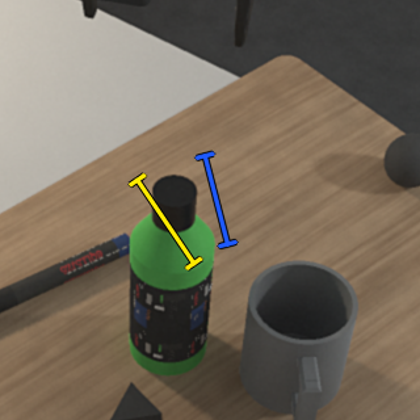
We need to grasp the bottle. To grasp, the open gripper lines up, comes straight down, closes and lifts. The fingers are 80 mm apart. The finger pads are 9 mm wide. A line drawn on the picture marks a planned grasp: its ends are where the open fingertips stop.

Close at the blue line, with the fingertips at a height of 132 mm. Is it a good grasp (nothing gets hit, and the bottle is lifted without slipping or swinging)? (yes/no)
no
